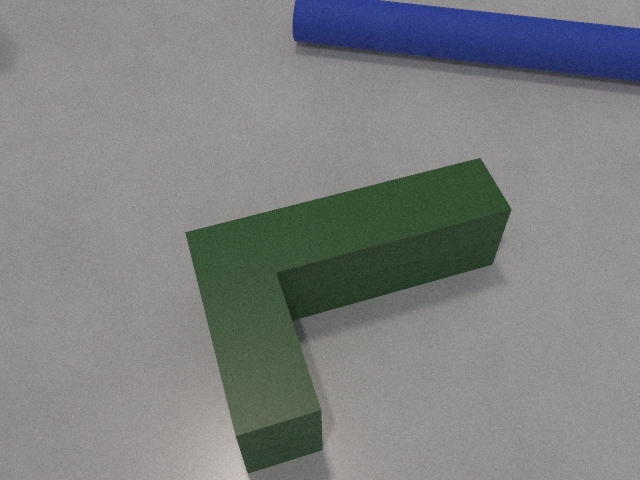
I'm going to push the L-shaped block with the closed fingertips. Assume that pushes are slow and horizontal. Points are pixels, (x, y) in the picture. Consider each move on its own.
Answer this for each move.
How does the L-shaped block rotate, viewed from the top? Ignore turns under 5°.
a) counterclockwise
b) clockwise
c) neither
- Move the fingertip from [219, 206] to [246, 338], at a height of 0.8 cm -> a
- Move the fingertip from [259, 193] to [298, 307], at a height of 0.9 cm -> a
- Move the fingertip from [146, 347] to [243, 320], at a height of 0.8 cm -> c
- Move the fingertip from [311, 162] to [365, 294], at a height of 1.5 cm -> b
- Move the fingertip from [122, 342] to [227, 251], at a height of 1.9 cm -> b
